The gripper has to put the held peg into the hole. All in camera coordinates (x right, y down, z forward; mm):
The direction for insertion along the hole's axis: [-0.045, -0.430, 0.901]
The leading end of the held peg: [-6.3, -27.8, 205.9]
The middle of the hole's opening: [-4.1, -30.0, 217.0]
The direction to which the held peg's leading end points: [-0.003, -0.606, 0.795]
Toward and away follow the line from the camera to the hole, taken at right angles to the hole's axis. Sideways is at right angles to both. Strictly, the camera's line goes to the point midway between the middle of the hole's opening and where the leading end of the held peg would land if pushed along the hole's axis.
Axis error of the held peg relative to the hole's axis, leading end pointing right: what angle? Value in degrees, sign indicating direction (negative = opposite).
3

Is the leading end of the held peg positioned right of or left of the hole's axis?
Left

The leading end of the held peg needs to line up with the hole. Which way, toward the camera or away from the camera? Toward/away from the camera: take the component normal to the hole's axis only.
Away

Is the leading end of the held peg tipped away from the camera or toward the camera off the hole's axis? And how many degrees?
Toward, 12 degrees
